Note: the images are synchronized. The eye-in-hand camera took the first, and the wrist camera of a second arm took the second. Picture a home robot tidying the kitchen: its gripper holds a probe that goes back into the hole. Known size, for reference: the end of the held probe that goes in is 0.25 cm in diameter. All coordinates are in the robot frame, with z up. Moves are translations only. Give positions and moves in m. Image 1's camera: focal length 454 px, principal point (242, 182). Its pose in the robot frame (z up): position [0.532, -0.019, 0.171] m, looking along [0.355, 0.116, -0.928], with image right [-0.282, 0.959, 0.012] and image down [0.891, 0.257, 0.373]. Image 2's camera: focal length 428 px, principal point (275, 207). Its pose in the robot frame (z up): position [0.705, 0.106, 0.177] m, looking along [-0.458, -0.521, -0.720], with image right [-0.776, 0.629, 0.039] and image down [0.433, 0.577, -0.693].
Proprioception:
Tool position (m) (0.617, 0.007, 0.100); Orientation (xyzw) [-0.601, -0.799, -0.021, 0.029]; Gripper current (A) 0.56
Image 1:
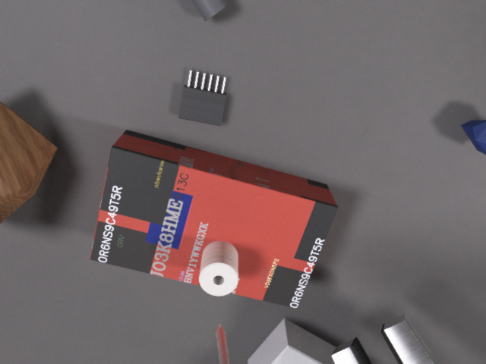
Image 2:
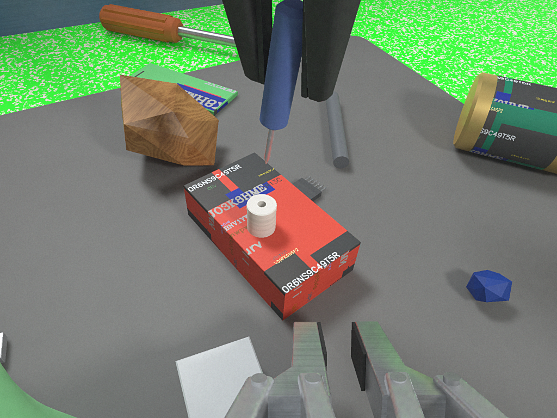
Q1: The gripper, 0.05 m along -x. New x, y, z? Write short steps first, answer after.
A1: Now at (0.617, 0.007, 0.100)
Move by (-0.050, 0.000, 0.000)
x: 0.617 - 0.050 = 0.567
y: 0.007 + 0.000 = 0.007
z: 0.100 + 0.000 = 0.100
Final answer: (0.567, 0.007, 0.100)
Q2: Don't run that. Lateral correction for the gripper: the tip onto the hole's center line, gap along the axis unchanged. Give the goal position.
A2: (0.618, 0.006, 0.100)
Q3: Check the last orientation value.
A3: [-0.601, -0.799, -0.021, 0.029]
